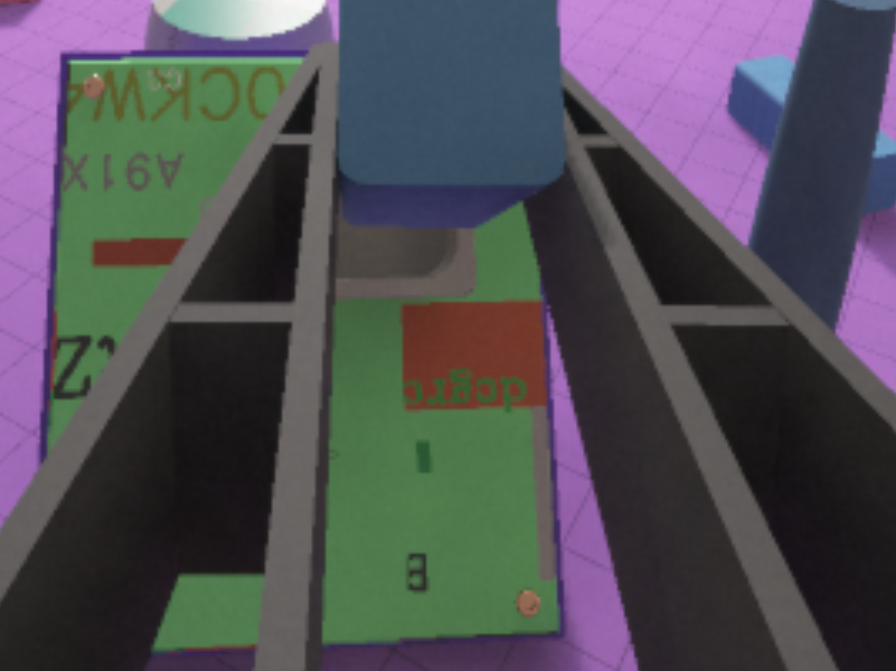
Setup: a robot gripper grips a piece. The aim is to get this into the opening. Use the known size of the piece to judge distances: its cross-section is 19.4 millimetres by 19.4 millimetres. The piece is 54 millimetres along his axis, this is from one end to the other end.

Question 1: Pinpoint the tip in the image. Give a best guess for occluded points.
(415, 151)

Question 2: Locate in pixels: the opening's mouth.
(376, 196)

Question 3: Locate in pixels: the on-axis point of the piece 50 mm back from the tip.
(446, 80)

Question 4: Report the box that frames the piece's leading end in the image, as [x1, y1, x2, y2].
[340, 77, 491, 227]

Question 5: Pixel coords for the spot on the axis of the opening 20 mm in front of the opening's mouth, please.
(387, 191)

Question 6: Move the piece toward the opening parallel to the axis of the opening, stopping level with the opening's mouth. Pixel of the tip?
(385, 169)

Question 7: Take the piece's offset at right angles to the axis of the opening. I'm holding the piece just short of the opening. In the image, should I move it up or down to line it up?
down

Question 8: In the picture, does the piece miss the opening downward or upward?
It misses upward in the picture.

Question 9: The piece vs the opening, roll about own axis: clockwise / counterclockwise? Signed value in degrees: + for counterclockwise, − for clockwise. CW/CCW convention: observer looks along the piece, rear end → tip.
-1

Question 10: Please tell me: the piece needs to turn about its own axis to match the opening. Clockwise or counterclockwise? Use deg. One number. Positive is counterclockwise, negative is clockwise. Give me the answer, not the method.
1

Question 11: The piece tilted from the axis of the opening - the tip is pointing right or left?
Right

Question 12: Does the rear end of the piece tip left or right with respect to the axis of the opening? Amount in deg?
Left, 3 degrees

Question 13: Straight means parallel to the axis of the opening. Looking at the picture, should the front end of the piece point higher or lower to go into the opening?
higher

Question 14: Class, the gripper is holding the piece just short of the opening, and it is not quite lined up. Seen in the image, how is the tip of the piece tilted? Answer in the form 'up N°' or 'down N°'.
down 3°

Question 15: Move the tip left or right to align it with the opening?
Left
